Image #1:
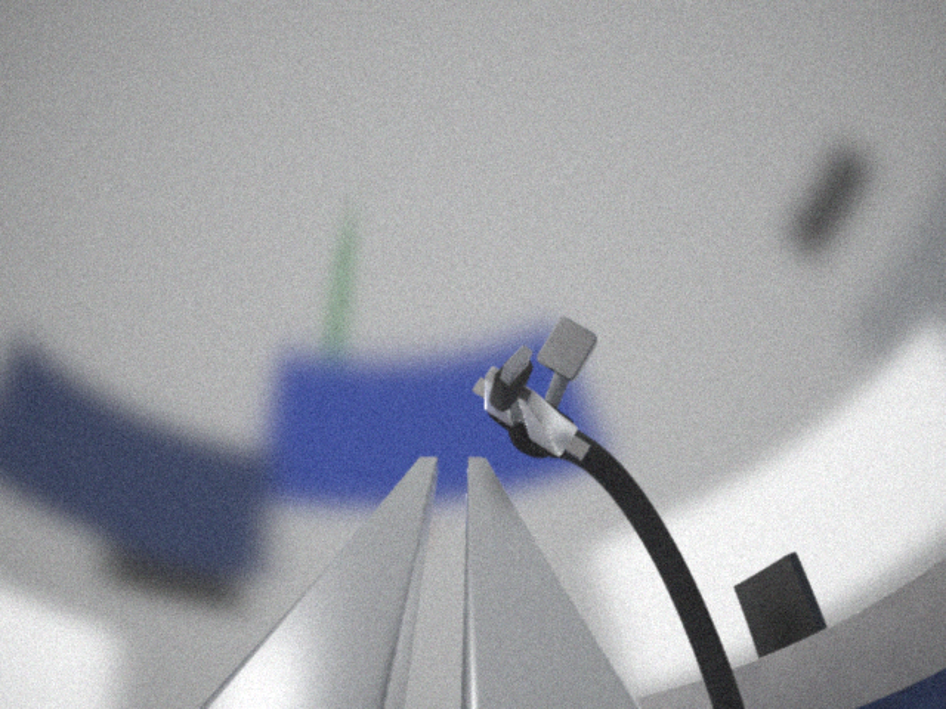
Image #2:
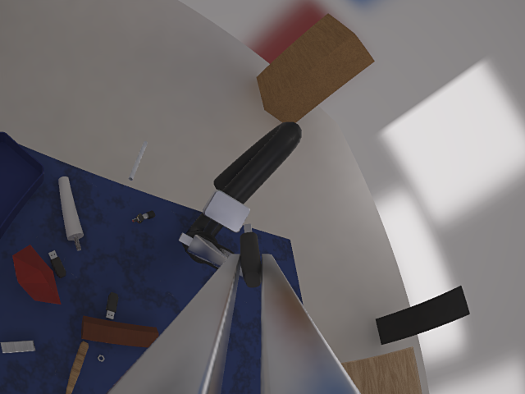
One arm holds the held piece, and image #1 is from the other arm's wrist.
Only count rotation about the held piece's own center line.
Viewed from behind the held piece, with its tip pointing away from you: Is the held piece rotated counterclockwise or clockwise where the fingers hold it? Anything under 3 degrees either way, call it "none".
counterclockwise

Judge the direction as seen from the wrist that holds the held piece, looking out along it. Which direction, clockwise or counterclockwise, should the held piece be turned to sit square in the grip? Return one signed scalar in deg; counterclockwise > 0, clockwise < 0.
-5
